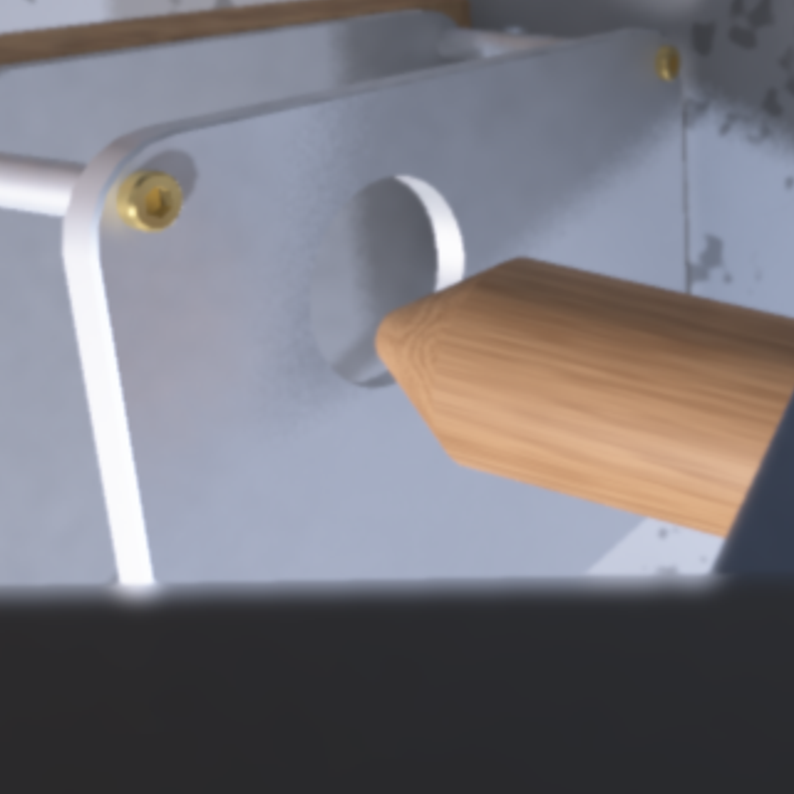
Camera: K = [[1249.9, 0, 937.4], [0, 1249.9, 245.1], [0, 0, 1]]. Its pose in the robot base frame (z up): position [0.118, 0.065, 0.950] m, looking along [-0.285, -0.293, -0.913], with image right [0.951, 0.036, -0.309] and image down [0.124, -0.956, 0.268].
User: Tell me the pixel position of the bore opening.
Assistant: [392, 282]
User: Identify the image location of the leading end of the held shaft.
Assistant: [394, 334]
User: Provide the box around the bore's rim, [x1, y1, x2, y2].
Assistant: [309, 176, 462, 388]
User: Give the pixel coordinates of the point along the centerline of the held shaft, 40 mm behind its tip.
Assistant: [761, 427]
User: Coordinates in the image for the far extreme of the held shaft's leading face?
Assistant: [411, 336]
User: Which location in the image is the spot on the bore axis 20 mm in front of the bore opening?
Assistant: [545, 306]
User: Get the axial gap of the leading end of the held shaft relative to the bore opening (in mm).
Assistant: 12 mm
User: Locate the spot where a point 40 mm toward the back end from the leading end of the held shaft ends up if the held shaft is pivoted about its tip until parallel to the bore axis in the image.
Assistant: [758, 397]
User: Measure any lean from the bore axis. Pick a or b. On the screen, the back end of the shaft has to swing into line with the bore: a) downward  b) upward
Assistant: b
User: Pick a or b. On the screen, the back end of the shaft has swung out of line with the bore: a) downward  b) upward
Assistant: a
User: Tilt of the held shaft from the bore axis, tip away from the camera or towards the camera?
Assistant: towards
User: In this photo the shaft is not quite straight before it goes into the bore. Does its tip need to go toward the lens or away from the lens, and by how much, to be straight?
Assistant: Away from the lens, 3.0°
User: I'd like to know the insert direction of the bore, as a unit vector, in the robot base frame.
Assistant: [-1.00, 0.00, 0.00]
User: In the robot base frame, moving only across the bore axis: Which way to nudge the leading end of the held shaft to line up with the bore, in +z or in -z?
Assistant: -z
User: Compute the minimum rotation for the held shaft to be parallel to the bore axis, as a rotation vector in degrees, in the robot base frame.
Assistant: [0, -1, 5]
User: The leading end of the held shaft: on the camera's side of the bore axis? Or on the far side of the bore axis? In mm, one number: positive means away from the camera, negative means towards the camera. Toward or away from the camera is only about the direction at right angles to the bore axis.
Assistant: -12
